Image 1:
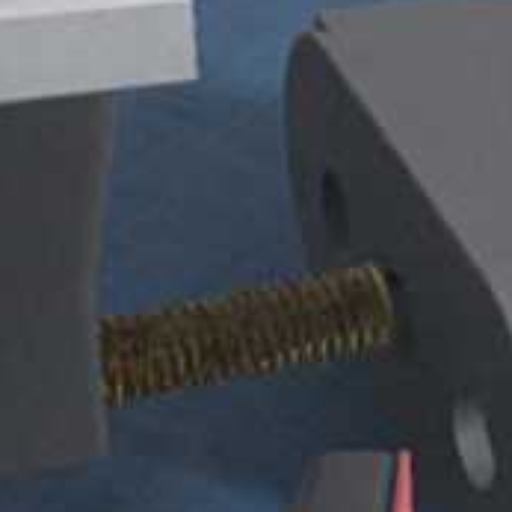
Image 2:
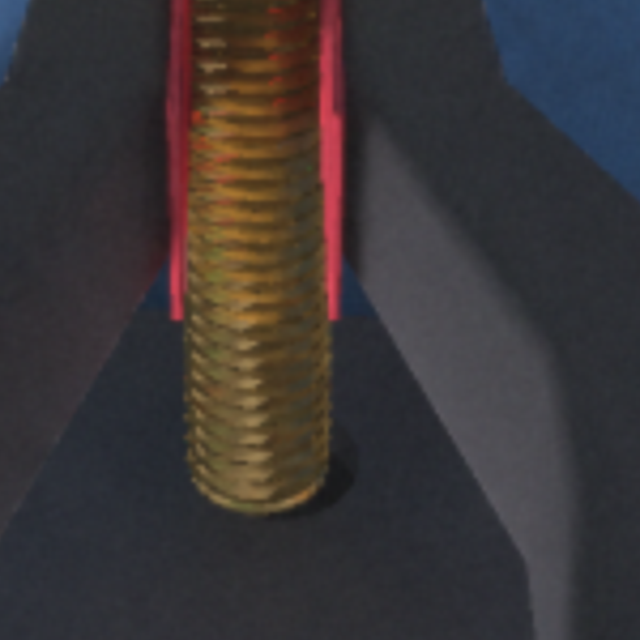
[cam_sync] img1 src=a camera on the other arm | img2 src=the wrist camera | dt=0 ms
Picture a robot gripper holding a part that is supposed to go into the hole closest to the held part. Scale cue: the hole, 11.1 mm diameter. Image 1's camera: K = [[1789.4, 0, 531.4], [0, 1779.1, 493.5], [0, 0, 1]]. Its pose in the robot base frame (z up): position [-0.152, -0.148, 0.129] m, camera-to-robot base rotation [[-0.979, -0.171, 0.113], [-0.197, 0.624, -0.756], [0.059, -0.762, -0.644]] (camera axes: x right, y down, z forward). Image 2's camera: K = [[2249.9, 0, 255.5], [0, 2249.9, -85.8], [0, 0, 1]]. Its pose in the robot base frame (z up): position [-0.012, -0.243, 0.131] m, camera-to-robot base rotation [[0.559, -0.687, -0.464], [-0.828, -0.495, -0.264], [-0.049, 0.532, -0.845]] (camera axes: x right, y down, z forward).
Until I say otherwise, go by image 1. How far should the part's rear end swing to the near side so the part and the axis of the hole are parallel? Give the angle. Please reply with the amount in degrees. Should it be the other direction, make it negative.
1
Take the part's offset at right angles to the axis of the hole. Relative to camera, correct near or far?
Far
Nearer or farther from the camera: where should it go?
farther
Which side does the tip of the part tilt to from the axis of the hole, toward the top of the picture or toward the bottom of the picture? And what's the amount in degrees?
Up, 1 degree
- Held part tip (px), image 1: [380, 305]
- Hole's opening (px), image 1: [398, 318]
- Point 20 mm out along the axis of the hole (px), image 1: [221, 351]
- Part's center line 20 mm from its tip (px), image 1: [199, 343]
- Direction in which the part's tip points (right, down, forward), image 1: [0.92, -0.23, 0.31]
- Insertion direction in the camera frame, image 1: [0.92, -0.21, 0.33]
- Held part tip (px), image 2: [258, 465]
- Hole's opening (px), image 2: [280, 459]
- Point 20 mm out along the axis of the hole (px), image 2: [282, 243]
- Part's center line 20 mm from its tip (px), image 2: [257, 237]
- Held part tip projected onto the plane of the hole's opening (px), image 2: [258, 492]
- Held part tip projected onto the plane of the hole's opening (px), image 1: [403, 301]
